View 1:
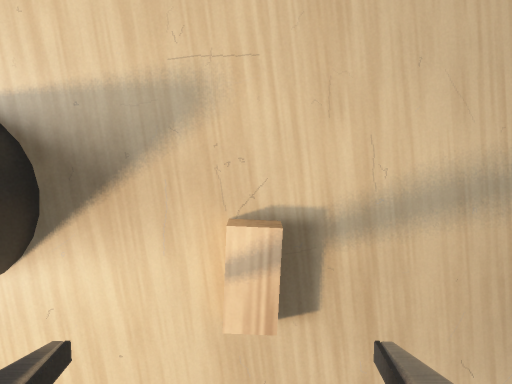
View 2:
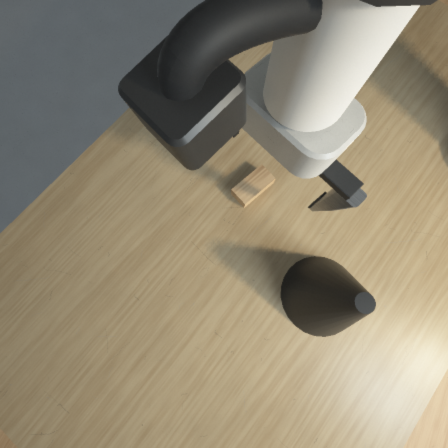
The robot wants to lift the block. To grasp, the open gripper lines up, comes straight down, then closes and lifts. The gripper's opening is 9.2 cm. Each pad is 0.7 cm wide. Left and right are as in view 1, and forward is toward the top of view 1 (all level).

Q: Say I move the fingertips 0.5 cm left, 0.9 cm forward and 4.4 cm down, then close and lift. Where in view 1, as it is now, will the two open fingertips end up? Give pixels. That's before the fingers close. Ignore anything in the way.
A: [104, 274] and [330, 274]

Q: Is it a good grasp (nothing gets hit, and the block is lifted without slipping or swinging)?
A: Yes
